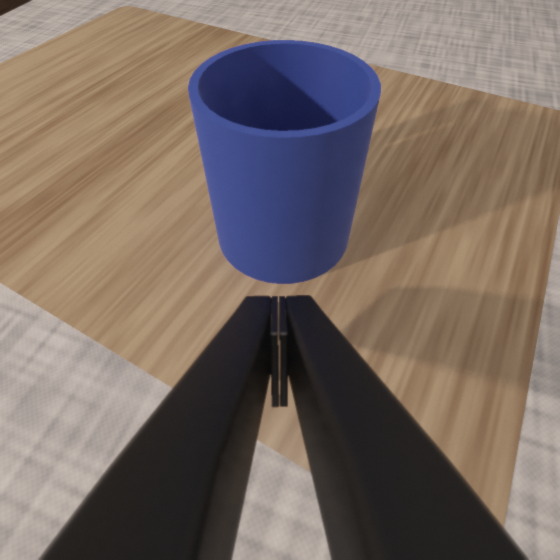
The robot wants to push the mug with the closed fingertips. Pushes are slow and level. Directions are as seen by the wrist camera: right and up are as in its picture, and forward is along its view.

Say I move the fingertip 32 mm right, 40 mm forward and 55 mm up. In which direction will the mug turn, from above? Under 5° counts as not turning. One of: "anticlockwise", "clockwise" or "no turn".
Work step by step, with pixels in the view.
The push goes from [278, 324] to [346, 197].
In the view, it goes mostly up.
The center of mass is at [286, 171]. Projected to the push's height, it's at [286, 183].
The push's line passes right of the center of mass.
Pushing up, right of the center of mass, turns it counterclockwise.
Answer: anticlockwise

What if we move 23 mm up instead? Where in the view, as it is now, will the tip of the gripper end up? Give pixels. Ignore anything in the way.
[278, 260]

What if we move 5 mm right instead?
[291, 324]

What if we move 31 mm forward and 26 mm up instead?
[279, 258]

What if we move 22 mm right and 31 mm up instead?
[340, 238]
